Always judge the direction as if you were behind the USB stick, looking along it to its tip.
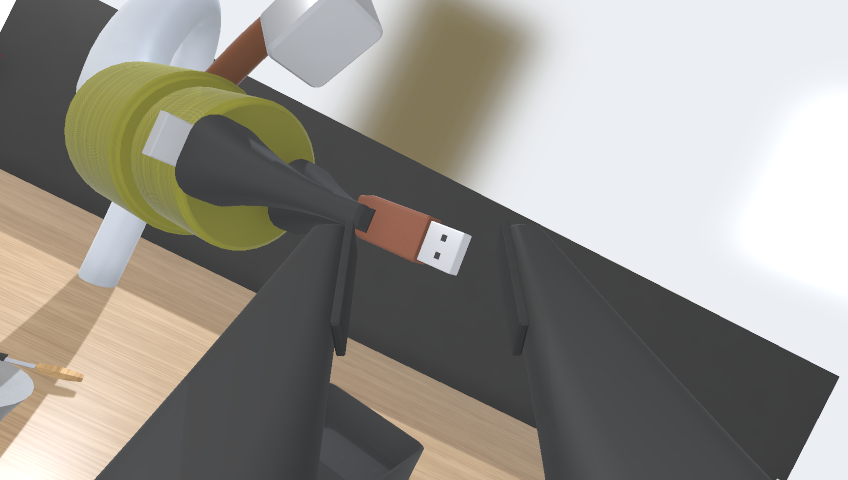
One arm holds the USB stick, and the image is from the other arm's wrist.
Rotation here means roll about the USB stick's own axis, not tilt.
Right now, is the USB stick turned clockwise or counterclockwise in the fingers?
Clockwise
